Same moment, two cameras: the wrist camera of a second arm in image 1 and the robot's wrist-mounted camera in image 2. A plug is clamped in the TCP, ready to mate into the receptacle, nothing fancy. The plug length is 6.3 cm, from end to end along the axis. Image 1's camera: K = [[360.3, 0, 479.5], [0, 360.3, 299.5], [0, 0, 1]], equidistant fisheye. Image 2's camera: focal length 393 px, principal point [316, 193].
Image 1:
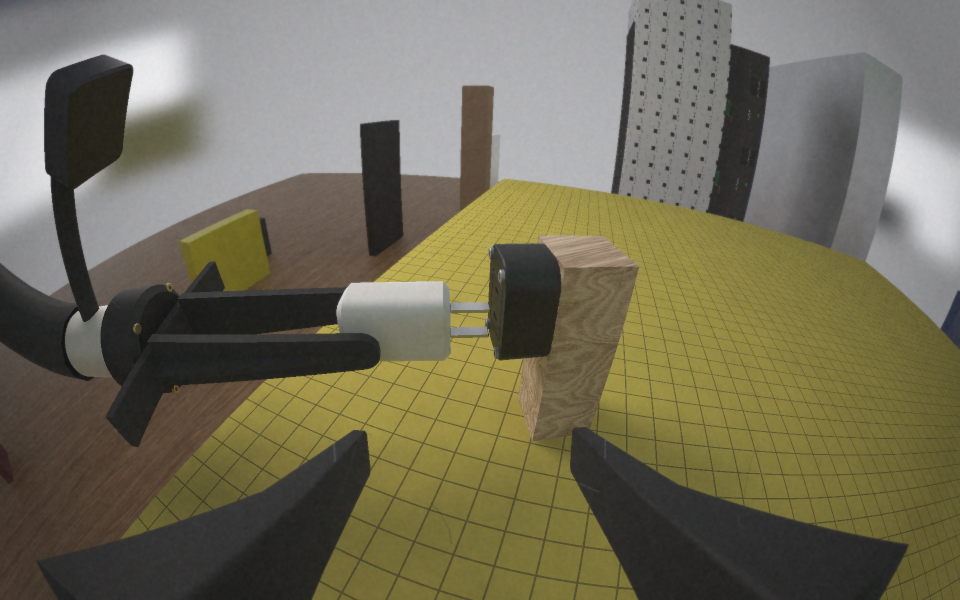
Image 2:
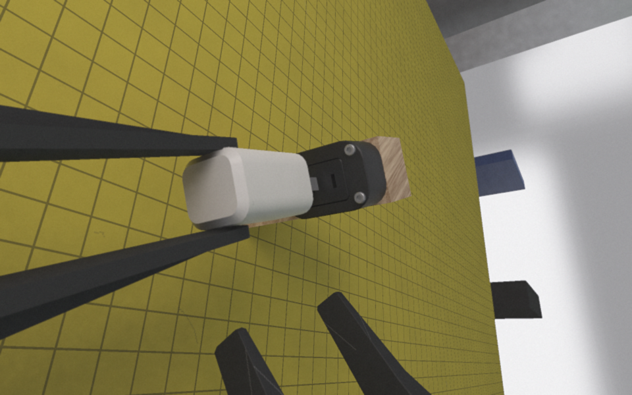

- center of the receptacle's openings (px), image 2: [322, 183]
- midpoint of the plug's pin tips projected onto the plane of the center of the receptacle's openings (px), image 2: [308, 186]
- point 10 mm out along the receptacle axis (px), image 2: [311, 185]
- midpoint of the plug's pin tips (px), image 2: [305, 186]
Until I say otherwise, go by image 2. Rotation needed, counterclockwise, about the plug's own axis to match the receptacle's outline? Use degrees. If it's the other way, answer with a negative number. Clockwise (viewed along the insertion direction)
-1.3
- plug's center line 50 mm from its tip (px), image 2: [234, 189]
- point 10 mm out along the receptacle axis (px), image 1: [472, 305]
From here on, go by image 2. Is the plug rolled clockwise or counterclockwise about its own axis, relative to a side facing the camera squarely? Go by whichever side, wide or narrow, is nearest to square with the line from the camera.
counterclockwise
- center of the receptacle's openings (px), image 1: [496, 304]
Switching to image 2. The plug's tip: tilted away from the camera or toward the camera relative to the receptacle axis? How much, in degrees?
0.0 degrees
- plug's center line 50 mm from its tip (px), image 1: [374, 321]
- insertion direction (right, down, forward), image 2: [0.51, -0.09, 0.85]
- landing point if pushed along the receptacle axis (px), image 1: [494, 319]
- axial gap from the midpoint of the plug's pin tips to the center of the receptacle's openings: 2.7 mm
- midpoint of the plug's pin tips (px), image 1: [488, 319]
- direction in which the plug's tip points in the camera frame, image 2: [0.52, -0.03, 0.85]
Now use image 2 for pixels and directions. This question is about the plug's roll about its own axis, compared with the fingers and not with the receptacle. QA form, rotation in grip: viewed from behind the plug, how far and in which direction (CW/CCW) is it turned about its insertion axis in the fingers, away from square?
6.6° CCW
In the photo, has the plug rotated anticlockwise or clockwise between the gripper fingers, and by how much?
It has rotated 6.6° anticlockwise between the fingers.
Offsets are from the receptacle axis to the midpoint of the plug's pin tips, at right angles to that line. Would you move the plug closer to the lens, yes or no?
Yes
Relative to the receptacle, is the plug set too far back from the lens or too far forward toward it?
Too far back from the lens, 8.0 mm.
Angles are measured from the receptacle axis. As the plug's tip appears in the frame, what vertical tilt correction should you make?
Tip tilted up
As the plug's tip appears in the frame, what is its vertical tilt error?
Tip tilted down
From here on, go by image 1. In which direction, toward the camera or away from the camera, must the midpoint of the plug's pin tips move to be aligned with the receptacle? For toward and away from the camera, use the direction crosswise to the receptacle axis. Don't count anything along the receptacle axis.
toward
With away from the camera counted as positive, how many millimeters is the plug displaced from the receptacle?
4.5 mm
